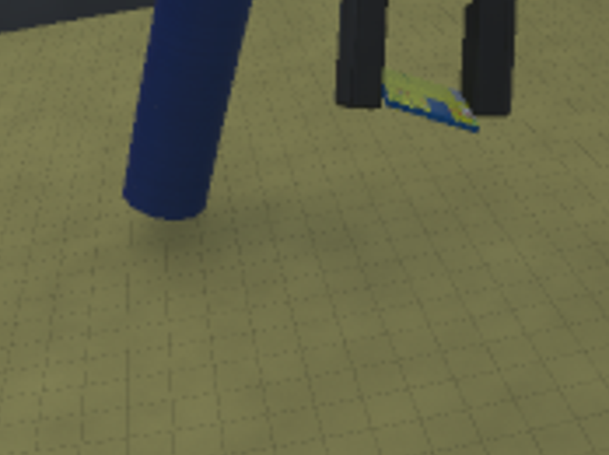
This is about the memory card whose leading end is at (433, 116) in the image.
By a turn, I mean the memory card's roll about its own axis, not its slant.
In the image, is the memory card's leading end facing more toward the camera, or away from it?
toward

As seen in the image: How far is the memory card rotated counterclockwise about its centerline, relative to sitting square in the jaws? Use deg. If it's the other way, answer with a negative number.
-13.5

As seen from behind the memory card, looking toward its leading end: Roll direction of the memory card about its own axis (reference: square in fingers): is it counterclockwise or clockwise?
counterclockwise
